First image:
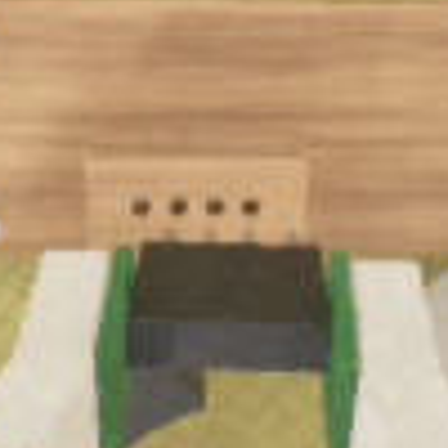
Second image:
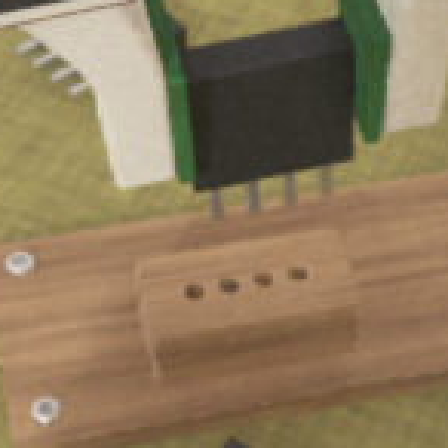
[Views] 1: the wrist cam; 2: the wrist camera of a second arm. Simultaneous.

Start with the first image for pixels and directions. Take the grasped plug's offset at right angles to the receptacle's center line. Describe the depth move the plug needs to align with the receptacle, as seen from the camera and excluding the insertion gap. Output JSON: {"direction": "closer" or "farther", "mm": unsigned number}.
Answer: {"direction": "farther", "mm": 2}
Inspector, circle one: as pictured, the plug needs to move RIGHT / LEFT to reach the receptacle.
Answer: Left
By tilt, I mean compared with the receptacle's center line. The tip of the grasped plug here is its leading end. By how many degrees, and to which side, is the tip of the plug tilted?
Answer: 4° to the right
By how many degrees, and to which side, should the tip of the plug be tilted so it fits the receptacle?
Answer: 4° to the left
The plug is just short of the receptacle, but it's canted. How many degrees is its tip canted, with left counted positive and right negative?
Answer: -4°
